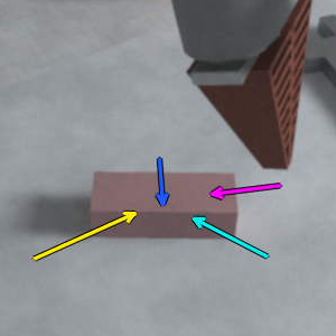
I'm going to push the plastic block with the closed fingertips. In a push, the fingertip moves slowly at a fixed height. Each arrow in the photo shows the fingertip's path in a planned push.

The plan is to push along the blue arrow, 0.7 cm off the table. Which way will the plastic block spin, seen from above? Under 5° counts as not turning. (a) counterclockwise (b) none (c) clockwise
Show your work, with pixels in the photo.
The push goes from [159, 159] to [162, 203].
In the photo, it goes mostly down.
The center of mass is at [163, 205].
The push's line passes through the center of mass.
Pushing down, through the center of mass, slides it with almost no turn.
Answer: b
